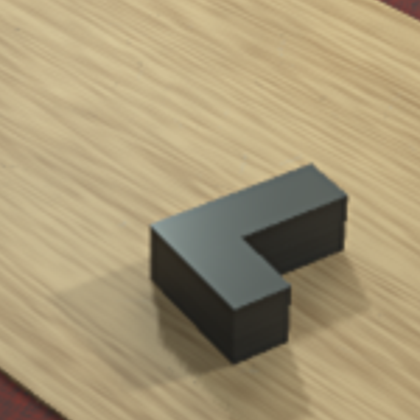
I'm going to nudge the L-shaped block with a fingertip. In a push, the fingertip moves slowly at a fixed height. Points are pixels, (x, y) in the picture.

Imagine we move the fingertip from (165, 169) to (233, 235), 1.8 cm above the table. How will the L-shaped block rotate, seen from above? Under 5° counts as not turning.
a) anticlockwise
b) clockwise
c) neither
c
